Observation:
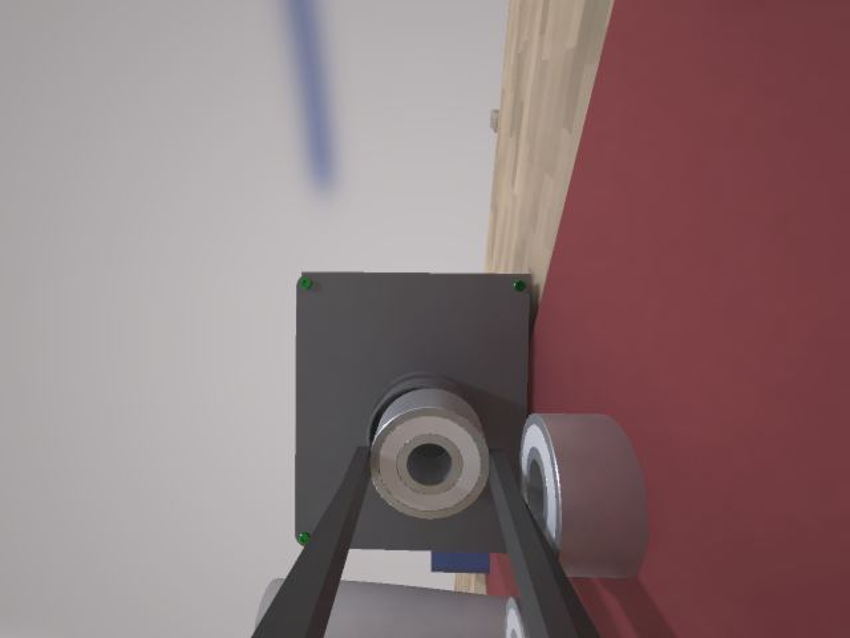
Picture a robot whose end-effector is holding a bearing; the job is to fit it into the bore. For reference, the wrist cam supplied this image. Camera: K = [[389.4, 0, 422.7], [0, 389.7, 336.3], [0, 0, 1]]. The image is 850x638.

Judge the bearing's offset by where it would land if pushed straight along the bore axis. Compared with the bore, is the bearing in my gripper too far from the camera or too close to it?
It's too close to the camera.
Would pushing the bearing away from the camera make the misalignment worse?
No
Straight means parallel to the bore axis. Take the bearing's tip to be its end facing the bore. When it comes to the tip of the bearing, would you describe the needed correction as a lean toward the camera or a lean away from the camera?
Away
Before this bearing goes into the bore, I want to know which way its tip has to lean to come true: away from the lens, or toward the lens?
Away from the lens
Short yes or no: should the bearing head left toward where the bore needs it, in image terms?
Yes
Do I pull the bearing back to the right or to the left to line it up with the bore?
left
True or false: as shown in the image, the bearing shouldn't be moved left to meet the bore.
False
